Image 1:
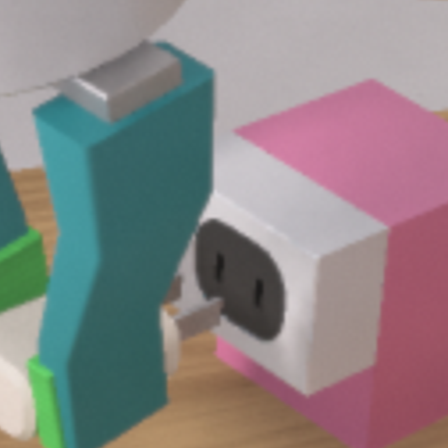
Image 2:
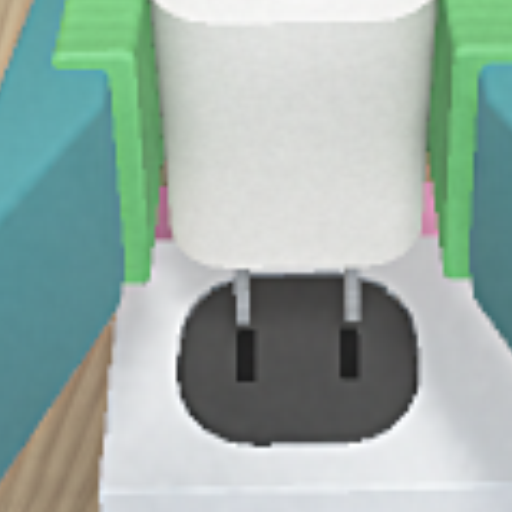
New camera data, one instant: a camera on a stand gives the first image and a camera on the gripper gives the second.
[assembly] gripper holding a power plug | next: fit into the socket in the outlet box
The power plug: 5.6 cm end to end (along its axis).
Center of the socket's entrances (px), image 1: (238, 280)
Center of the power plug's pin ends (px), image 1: (200, 297)
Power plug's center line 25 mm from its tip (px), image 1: (108, 336)
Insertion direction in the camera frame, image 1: [0.65, -0.31, 0.69]
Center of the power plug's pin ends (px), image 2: (297, 300)
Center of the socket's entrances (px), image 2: (298, 354)
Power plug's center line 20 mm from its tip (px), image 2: (296, 192)
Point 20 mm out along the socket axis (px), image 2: (296, 254)
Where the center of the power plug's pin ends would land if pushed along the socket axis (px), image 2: (298, 353)
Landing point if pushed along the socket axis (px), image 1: (238, 280)
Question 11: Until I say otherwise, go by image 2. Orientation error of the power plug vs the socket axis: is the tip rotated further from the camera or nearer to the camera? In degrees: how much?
0°
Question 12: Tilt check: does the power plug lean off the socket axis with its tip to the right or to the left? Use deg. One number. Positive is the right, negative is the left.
0
